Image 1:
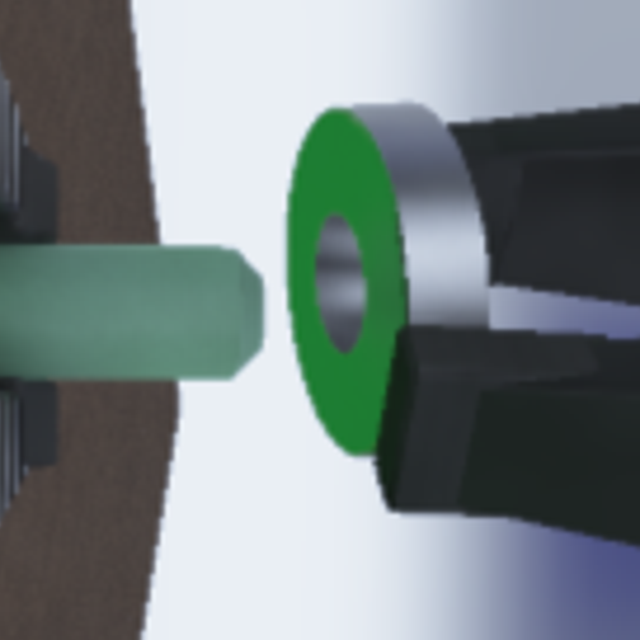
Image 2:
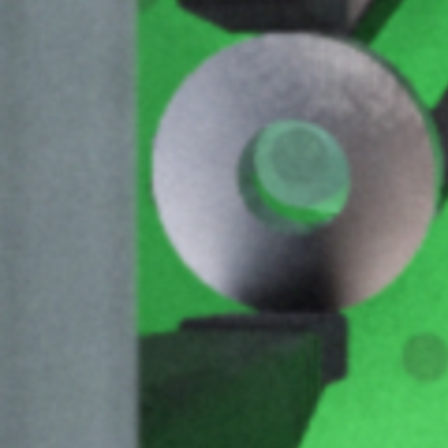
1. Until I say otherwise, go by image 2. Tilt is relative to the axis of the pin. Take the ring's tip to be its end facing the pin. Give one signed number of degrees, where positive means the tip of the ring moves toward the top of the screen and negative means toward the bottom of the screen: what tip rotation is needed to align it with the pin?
-11.1

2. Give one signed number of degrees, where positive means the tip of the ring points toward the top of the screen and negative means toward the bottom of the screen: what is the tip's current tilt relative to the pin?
11.1

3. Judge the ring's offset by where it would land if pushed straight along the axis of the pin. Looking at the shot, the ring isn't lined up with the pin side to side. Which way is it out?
Right

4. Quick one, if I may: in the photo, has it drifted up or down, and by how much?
Down, 1.4 mm

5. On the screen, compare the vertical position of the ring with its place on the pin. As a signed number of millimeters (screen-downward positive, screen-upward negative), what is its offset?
+1.4 mm
